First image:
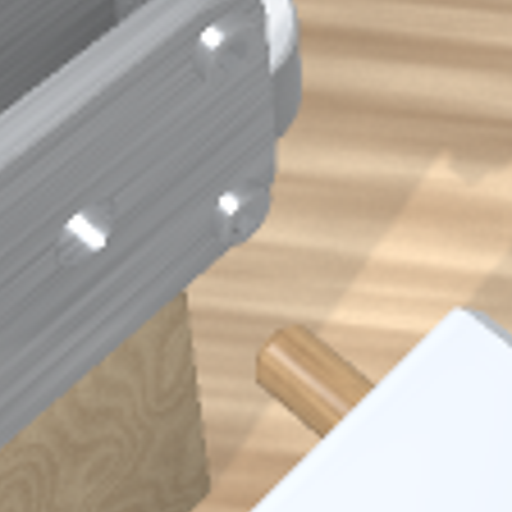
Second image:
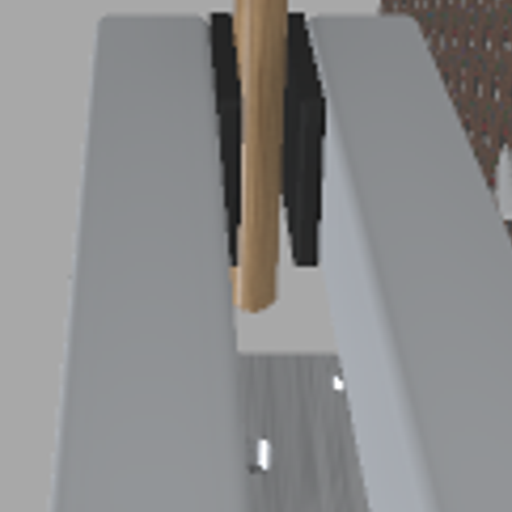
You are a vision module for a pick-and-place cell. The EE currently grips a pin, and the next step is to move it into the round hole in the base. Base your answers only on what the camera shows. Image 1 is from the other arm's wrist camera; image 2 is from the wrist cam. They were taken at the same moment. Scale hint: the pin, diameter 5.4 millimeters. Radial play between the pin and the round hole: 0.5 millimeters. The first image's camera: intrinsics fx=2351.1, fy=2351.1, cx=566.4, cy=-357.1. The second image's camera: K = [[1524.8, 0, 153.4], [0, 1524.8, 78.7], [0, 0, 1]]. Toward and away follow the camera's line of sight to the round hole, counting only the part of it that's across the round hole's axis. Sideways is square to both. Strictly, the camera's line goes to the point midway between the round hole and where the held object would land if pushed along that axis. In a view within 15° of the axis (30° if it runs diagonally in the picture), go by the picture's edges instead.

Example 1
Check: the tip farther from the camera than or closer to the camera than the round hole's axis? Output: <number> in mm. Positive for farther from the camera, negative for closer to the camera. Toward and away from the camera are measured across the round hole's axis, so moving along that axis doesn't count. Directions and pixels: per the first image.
1.0
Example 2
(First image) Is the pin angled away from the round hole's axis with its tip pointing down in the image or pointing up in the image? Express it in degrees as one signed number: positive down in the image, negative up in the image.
0
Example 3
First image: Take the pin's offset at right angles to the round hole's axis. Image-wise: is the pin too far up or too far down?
Too far up
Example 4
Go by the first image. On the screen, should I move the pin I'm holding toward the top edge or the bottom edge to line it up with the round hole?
bottom
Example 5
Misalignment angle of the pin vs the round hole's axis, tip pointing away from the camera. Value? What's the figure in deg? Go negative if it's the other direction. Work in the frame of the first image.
0
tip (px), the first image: [272, 347]
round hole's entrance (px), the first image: [85, 233]
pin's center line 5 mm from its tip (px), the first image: [319, 386]
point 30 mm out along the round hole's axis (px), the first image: [357, 466]
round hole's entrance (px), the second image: [248, 454]
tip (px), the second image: [251, 303]
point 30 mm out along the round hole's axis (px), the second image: [255, 222]
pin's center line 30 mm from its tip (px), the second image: [259, 51]
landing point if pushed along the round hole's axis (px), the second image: [247, 439]
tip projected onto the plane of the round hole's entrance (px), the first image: [112, 211]
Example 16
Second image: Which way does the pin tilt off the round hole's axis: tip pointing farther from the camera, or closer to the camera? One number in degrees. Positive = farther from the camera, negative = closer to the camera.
0
